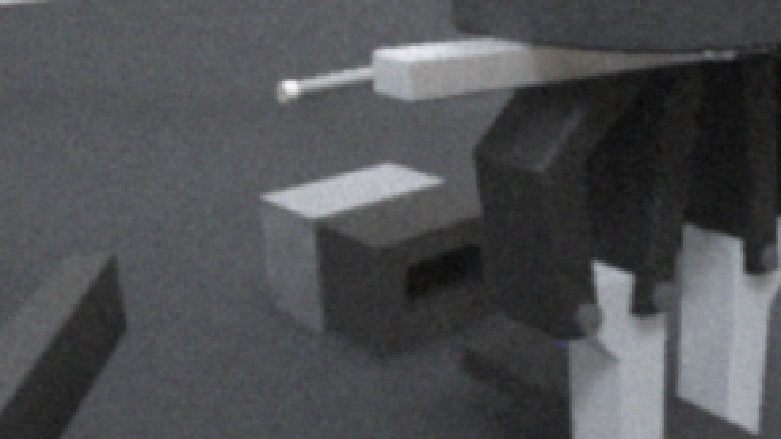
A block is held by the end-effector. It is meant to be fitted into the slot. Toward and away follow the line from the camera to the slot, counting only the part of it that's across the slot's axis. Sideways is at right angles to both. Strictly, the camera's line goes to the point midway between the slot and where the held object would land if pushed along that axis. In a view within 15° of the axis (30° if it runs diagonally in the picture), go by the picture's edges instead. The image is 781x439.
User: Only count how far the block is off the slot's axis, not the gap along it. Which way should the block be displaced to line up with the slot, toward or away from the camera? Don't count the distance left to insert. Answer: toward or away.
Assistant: away

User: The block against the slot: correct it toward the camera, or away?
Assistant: away

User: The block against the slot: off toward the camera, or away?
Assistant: toward the camera

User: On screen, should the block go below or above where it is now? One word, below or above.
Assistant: above

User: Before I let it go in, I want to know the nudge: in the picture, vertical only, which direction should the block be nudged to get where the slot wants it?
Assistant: Up
